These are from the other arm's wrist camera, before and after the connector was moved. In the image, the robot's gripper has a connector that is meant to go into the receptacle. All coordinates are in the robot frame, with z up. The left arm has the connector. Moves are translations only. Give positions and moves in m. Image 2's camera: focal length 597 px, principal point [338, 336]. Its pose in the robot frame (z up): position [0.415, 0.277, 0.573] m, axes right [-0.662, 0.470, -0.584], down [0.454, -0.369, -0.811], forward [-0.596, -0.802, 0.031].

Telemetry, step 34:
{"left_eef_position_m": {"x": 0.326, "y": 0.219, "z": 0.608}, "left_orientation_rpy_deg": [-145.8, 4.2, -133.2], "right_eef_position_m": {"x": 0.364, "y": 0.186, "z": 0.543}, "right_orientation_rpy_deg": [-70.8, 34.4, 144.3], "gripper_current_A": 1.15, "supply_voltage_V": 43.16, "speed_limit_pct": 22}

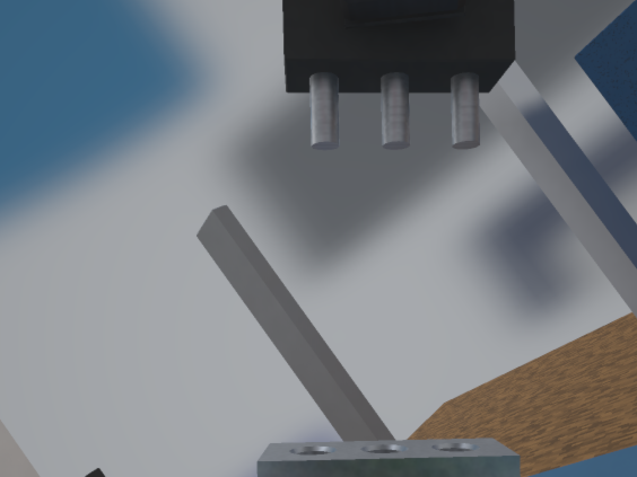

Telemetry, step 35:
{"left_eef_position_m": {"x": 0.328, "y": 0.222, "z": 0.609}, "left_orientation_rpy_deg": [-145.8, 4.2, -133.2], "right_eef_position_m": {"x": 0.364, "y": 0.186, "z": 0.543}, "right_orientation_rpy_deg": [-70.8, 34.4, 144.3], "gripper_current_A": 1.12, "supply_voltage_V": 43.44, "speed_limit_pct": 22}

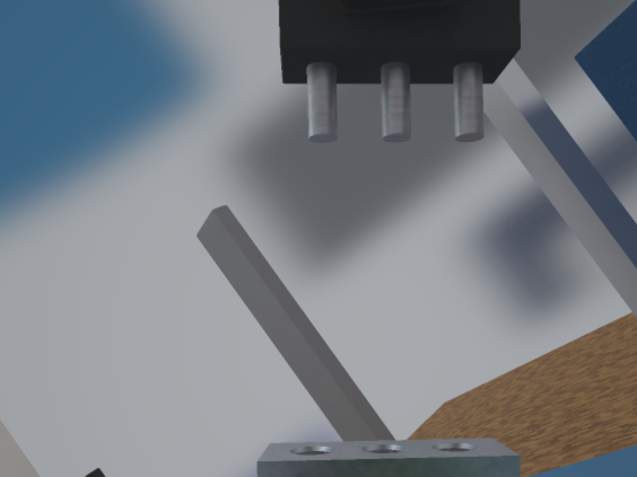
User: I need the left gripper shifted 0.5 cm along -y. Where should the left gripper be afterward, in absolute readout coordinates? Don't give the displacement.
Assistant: {"x": 0.328, "y": 0.217, "z": 0.609}
